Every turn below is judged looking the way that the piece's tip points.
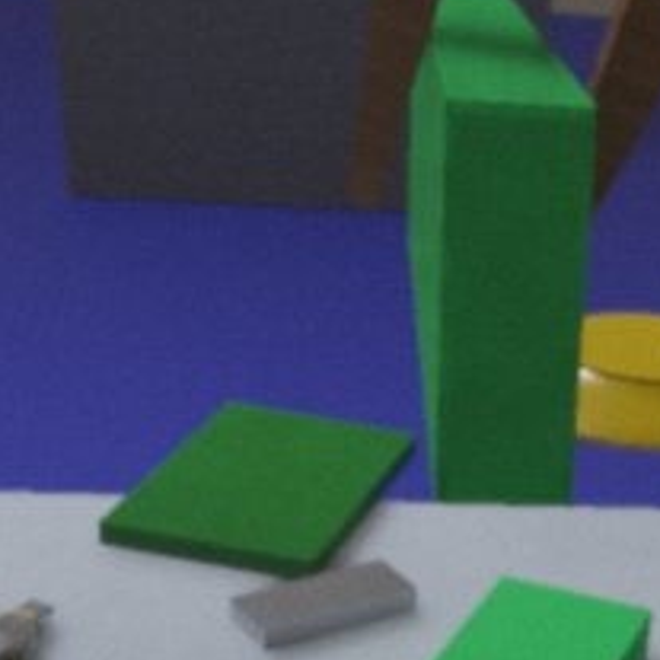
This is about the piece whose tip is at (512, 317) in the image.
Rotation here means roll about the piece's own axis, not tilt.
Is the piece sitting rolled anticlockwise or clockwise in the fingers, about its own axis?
Clockwise
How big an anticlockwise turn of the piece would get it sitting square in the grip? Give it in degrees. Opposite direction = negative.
16.6
